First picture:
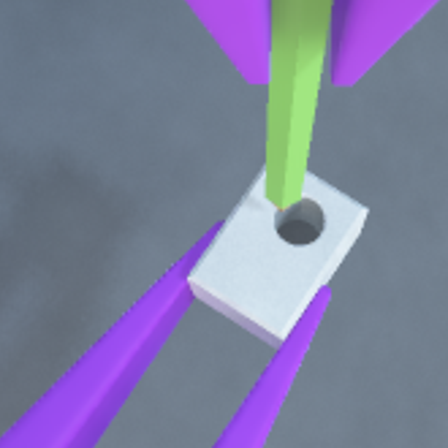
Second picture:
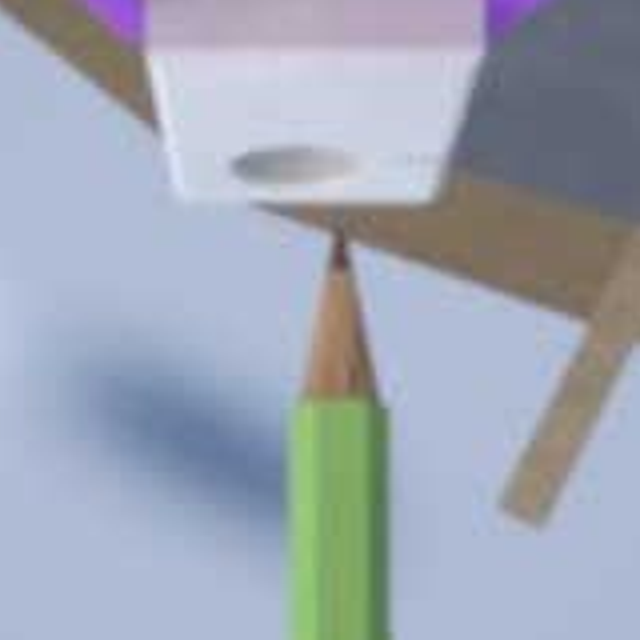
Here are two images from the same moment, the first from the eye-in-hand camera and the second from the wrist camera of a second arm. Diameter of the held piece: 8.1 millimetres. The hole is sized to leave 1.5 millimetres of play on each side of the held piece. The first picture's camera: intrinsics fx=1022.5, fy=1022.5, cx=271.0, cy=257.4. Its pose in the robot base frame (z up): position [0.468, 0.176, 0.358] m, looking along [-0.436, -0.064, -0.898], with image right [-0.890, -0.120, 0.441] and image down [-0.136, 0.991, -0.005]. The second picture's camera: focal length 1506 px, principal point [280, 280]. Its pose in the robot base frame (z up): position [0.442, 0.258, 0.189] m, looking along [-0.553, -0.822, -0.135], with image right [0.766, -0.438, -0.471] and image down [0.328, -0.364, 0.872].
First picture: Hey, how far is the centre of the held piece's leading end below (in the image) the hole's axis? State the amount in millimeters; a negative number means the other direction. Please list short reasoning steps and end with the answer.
Leading end at [281, 210], hole at [299, 220]
Gap along the axis ≈ 5.9 mm
Pushed straight in, it lands at [281, 217]
Its miss has a component of 3.1 px toward the top of the picture
Scale that way ≈ 4.48 px/mm
Offset = 3.1 / 4.48 = 0.7 mm
Answer: -0.7
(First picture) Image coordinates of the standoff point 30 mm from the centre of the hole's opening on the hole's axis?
[303, 180]
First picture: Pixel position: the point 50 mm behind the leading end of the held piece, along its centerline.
[289, 127]
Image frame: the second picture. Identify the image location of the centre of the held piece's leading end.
[339, 229]
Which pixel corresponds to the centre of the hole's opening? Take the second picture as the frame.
[295, 169]
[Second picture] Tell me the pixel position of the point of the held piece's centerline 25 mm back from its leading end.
[340, 526]
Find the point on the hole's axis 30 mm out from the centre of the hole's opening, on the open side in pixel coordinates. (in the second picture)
[296, 516]
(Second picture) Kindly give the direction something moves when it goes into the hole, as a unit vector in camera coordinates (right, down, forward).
[0.00, -0.97, 0.25]
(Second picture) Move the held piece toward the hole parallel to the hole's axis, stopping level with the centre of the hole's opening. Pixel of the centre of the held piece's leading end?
[339, 163]
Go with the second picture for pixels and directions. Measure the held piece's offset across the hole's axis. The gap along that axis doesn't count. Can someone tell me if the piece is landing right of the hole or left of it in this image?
It's landing right of it.
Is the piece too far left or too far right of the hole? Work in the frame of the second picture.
right
